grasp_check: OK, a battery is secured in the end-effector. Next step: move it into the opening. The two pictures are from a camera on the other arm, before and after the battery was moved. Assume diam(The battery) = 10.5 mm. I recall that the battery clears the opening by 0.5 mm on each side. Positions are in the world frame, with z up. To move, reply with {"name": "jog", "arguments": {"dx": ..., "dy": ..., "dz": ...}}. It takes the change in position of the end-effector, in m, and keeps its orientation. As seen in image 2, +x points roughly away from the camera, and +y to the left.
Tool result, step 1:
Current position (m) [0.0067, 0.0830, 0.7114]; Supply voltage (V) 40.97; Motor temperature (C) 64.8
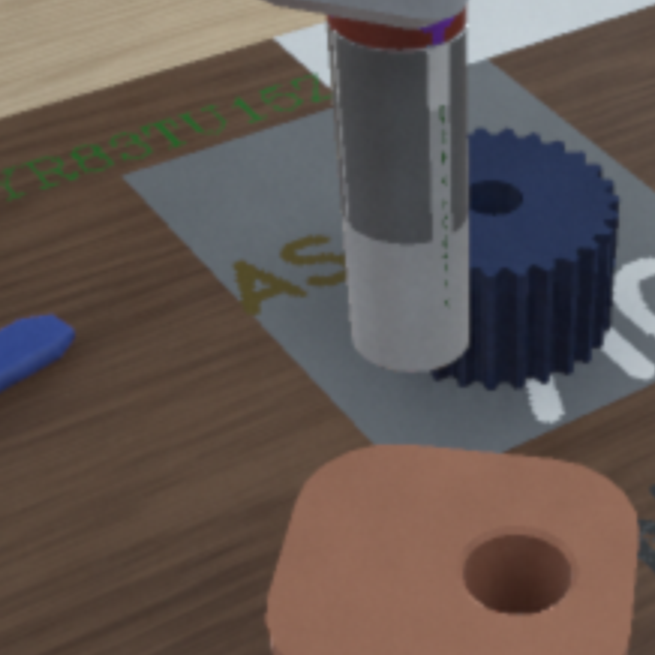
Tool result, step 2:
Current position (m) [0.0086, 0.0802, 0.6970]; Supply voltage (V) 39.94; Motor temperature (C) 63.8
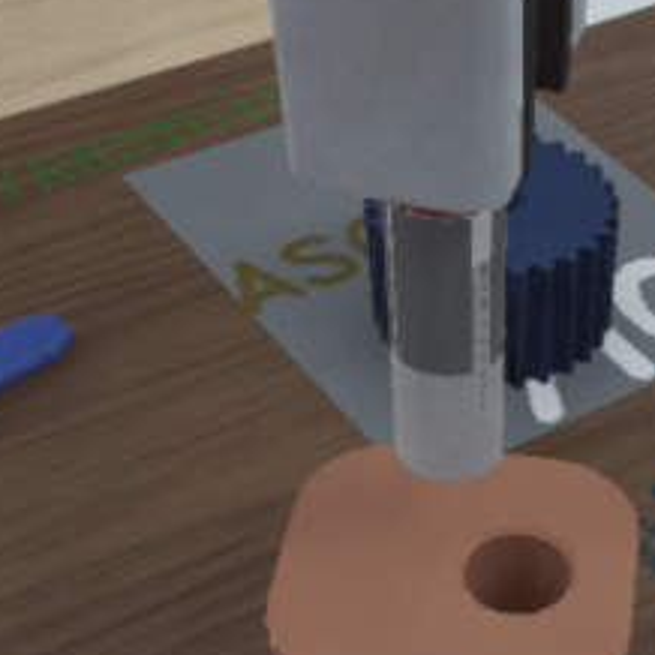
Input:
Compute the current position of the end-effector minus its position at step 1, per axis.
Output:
[0.0019, -0.0028, -0.0144]
